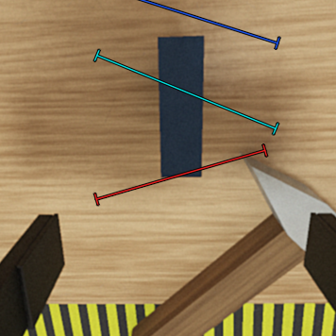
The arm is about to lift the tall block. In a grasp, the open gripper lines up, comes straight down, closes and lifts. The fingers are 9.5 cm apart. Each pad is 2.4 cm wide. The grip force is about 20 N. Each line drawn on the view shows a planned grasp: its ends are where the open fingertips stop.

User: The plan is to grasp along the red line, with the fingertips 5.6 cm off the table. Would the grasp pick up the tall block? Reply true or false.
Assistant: false
